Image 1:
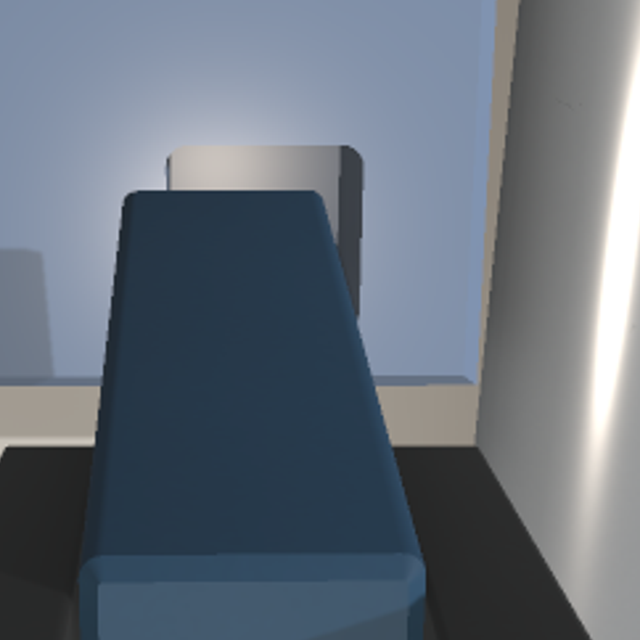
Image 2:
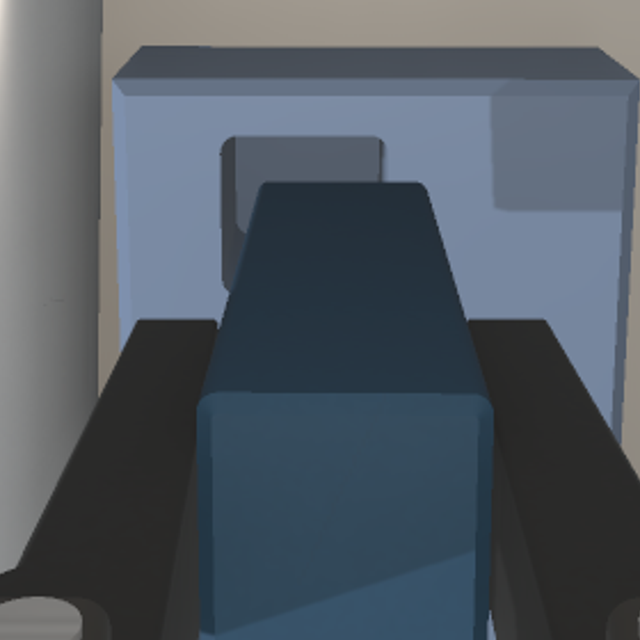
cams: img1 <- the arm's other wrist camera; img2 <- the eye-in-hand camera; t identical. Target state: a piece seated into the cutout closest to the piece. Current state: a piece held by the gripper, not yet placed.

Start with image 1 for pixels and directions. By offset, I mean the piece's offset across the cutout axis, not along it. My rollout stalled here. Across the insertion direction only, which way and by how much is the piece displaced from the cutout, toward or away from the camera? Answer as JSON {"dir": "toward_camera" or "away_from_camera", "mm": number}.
{"dir": "toward_camera", "mm": 1}
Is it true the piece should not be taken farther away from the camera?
No
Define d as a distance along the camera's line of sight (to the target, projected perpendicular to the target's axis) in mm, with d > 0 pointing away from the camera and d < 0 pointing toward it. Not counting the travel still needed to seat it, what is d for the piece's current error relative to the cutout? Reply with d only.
-1
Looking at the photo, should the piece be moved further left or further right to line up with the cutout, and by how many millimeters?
Further right, 4 mm
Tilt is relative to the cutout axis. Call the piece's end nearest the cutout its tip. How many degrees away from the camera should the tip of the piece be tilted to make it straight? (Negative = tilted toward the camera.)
2°
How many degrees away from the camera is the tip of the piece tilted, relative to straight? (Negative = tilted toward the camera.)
-2°
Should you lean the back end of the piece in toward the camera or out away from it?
toward
